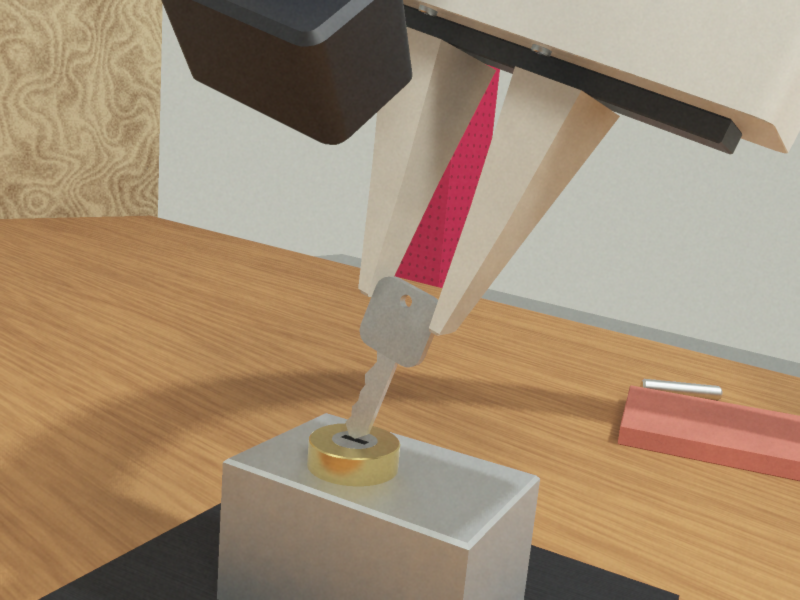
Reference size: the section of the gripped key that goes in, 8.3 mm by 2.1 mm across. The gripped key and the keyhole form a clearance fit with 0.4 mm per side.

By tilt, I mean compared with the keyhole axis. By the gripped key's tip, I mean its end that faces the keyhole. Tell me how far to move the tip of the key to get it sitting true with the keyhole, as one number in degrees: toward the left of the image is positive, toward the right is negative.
-16°
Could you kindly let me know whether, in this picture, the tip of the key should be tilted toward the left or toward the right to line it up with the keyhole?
The tip should be tilted toward the right.
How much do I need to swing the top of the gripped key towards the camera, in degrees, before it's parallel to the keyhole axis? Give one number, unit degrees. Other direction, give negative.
-4
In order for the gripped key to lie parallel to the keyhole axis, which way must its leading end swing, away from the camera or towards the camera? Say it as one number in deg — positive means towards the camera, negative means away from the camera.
4
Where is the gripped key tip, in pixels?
[353, 436]
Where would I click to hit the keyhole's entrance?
[354, 439]
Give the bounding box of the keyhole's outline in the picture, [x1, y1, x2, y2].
[340, 434, 369, 444]
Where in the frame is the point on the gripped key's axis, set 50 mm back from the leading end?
[412, 291]
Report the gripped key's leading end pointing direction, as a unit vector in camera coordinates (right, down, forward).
[-0.36, 0.90, 0.25]
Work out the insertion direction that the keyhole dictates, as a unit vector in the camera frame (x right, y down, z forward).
[-0.09, 0.97, 0.21]
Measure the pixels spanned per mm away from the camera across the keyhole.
1.2
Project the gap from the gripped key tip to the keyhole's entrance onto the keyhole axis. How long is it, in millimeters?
1.5 mm
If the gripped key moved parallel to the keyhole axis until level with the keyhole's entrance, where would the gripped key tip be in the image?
[353, 440]
